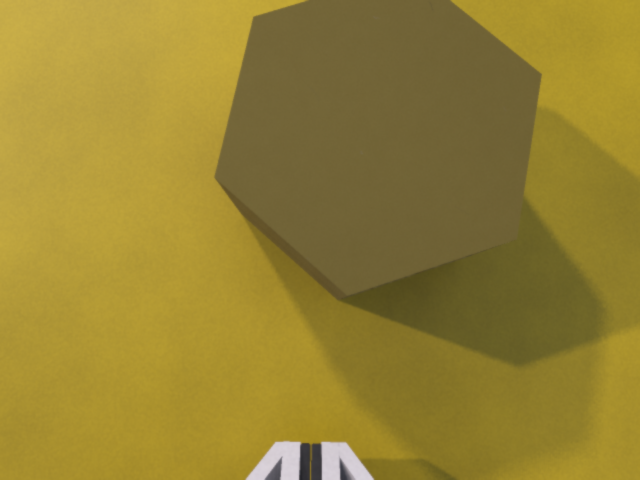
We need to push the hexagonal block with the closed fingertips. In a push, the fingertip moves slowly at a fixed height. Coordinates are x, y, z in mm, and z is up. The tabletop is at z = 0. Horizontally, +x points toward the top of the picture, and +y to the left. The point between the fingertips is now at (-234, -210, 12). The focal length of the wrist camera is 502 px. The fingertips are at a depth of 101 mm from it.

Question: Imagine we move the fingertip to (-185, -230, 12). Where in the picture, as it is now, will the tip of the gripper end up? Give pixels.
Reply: (405, 213)

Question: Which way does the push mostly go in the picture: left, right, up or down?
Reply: up

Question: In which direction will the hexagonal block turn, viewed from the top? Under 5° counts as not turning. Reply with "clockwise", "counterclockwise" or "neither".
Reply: counterclockwise
